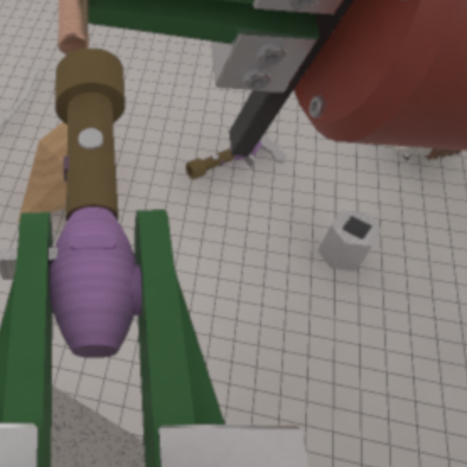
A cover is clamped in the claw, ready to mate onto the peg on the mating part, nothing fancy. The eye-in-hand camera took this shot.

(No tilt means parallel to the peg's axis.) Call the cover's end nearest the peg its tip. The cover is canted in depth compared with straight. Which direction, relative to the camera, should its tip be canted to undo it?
Toward the camera
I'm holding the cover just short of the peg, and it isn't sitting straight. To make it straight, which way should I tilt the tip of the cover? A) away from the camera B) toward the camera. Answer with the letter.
B
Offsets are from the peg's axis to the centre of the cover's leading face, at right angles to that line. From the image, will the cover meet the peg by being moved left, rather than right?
Yes
